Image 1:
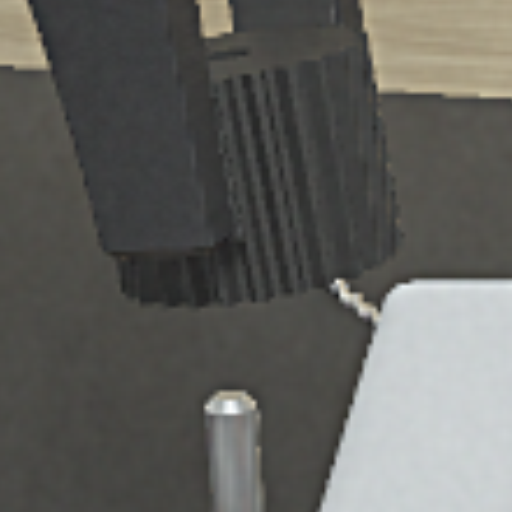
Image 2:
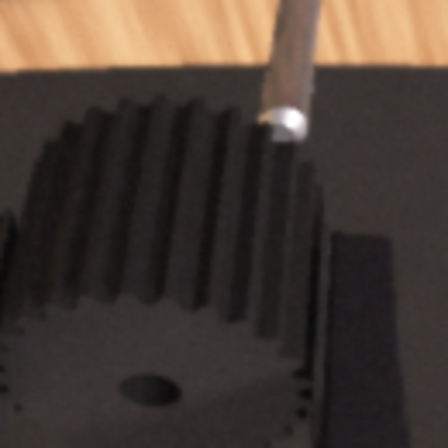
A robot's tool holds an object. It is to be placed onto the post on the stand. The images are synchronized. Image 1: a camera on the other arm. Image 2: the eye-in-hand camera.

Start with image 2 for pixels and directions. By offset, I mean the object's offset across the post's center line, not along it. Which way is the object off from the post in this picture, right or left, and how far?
Left, 9.6 mm
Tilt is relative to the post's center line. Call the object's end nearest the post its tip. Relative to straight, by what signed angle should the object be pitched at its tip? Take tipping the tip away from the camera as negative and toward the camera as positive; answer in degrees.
-7°
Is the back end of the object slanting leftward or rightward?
It slants rightward.
